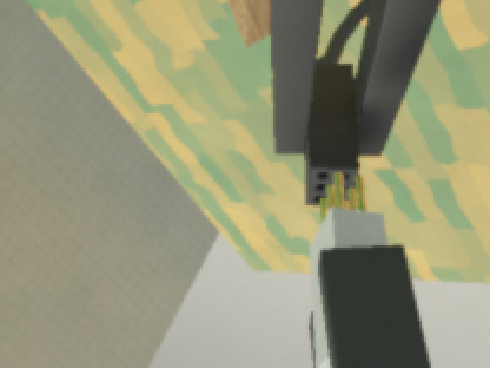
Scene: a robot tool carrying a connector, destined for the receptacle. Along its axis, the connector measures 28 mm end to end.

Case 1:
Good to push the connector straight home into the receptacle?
Not yet. Tilt the connector's rear end 2.3 degrees to the left, pivoting on its leading end. Twist it 12.9 degrees anticlockwise, as seen from its rear end. Move the connector 1.6 mm to the left and 9.6 mm away from the viewer. Then slide it straight in.
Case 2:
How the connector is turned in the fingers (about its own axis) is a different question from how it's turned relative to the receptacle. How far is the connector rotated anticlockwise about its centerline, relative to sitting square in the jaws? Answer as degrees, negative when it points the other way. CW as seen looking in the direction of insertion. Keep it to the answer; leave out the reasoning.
-12.9
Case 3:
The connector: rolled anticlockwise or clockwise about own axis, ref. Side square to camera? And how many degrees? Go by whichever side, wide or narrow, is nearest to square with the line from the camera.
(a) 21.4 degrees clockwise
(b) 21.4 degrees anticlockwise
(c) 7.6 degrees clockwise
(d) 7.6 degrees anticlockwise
a
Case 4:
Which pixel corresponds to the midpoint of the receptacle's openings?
(331, 188)
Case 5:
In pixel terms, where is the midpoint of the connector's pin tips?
(341, 189)
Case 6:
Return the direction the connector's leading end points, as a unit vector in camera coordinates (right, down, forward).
[-0.02, -0.76, 0.65]
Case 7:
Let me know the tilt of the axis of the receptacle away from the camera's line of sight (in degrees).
55.7 degrees
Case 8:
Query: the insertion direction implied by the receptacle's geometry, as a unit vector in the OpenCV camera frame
[0.01, -0.77, 0.64]
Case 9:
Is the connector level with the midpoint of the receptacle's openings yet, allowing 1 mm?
no
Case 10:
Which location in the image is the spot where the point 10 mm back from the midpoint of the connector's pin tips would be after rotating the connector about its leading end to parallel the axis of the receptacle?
(343, 244)
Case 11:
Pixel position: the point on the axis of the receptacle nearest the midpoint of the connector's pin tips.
(332, 221)
